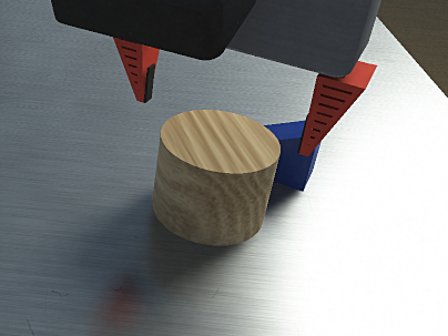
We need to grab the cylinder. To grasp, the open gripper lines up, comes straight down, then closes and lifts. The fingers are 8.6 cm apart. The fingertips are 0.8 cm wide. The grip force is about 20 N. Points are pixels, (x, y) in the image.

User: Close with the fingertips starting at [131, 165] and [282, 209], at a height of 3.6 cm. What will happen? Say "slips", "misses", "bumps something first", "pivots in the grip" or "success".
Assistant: slips
